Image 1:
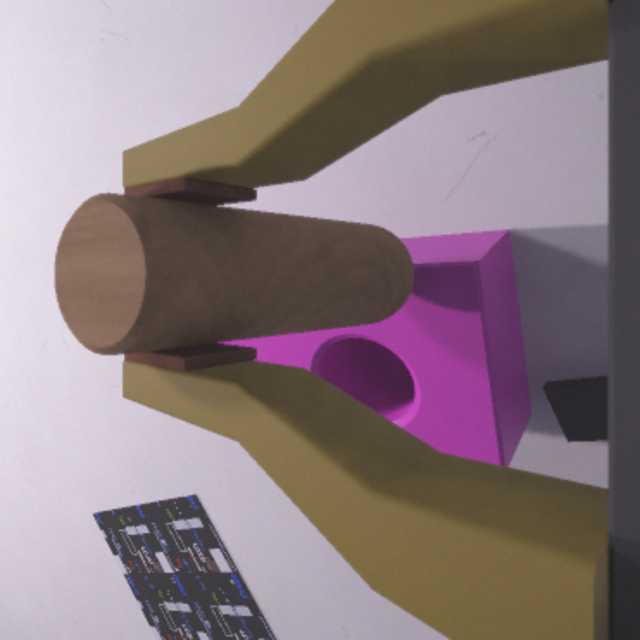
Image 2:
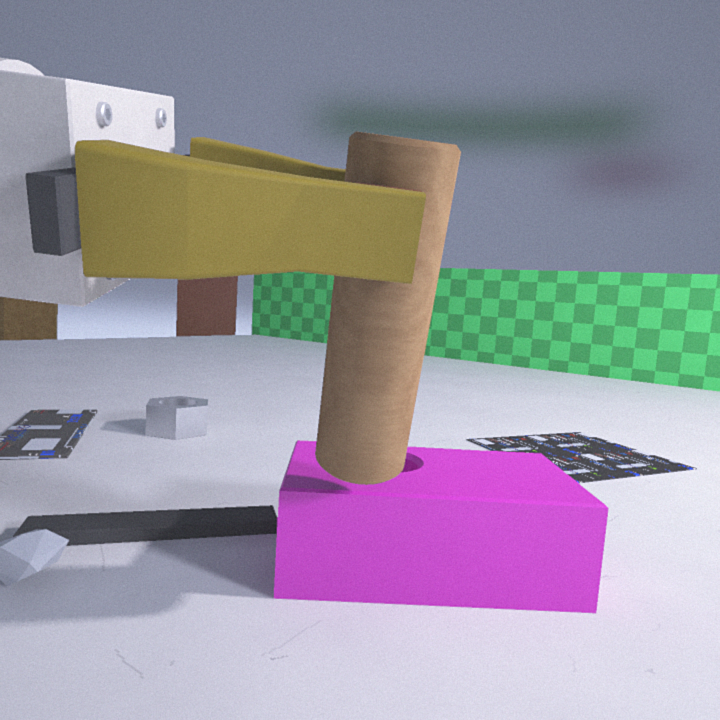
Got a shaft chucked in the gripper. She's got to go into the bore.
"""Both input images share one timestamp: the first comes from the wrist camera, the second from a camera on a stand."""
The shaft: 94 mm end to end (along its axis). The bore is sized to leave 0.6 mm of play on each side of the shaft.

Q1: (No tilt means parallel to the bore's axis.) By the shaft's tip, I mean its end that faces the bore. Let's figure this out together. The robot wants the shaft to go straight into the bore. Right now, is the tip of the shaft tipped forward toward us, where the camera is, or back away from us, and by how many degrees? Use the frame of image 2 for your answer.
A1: Back away from us, 16 degrees.
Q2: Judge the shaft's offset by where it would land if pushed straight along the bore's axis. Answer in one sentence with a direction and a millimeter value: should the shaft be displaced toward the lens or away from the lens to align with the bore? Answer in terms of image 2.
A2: It should be displaced 38.9 mm away from the lens.
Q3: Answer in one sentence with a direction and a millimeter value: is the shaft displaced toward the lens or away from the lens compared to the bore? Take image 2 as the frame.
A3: It is displaced 38.9 mm toward the lens.
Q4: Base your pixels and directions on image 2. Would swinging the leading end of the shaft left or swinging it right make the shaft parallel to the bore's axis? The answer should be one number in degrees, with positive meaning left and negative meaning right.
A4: -4
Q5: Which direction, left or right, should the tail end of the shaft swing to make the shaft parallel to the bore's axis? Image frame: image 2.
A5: Left
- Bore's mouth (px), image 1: (361, 383)
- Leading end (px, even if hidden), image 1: (361, 274)
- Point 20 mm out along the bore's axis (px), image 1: (334, 411)
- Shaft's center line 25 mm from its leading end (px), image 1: (313, 274)
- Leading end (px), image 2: (359, 460)
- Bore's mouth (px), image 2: (380, 459)
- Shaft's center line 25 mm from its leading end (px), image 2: (369, 388)
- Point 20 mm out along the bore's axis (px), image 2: (384, 407)
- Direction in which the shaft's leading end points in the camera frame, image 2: [-0.12, 0.92, 0.38]
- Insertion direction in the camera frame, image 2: [-0.06, 0.99, 0.11]
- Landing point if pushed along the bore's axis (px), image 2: (357, 492)
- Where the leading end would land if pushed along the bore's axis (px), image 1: (376, 264)
